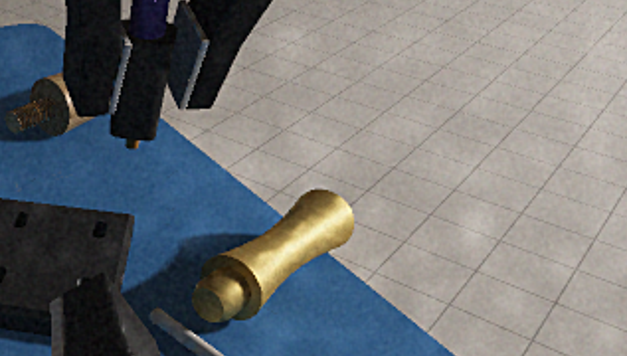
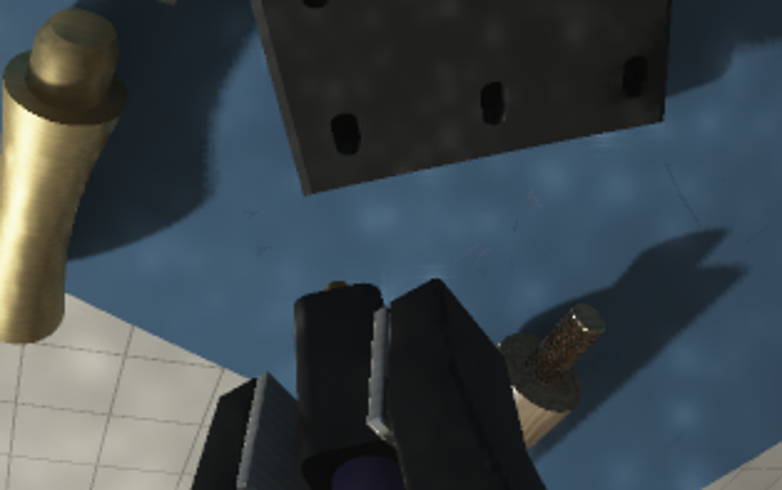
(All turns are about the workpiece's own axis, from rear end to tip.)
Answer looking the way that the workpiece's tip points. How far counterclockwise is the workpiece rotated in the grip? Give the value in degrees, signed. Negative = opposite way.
-26
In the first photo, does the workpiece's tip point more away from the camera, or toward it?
Away
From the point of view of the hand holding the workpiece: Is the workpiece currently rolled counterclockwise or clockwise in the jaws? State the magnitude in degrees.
26 deg clockwise
